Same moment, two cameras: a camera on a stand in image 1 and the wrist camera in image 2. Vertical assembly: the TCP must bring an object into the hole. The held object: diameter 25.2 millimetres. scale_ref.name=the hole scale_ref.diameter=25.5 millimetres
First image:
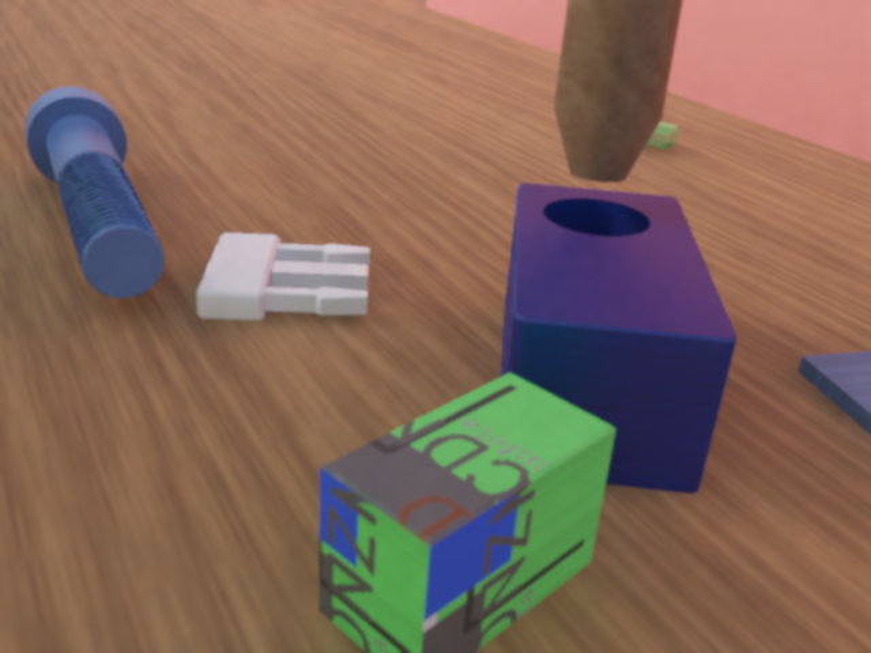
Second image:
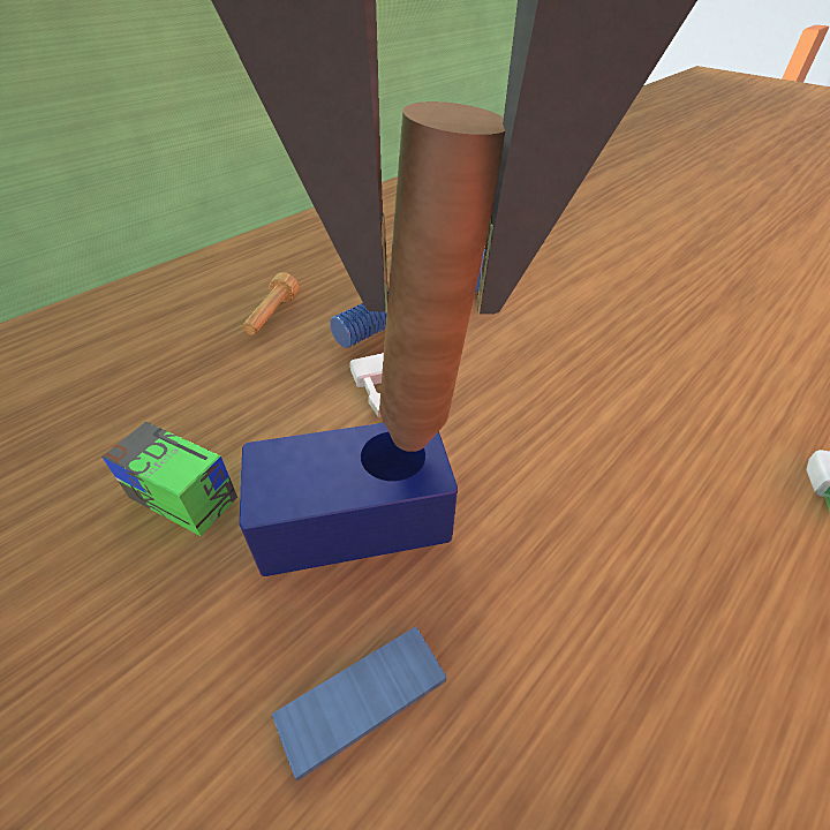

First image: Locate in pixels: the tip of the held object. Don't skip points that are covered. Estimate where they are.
(597, 175)
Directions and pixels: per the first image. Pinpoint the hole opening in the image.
(596, 216)
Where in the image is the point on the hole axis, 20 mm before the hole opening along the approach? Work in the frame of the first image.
(609, 133)
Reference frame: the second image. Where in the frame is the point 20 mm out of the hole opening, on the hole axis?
(391, 419)
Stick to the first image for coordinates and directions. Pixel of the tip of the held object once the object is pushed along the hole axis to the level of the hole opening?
(592, 206)
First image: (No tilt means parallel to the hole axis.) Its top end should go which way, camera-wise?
Toward the camera.
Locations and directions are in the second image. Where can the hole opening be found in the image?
(393, 455)
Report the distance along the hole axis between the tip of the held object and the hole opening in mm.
7.8 mm
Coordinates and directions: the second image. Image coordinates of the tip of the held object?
(410, 438)
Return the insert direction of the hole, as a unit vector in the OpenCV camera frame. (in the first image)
[-0.07, 0.88, 0.46]
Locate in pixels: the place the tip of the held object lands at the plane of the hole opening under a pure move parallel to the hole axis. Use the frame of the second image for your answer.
(410, 451)
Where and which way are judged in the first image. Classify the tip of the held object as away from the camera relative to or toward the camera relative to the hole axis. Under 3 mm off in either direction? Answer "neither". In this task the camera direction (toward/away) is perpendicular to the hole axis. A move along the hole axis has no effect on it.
Away
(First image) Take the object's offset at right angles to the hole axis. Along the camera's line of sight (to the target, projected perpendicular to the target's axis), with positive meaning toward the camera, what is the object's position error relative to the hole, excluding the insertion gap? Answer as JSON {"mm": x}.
{"mm": -6.7}
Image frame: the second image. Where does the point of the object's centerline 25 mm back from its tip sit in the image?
(417, 389)
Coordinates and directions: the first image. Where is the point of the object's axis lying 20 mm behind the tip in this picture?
(610, 90)
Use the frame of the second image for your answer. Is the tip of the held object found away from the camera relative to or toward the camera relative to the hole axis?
Away
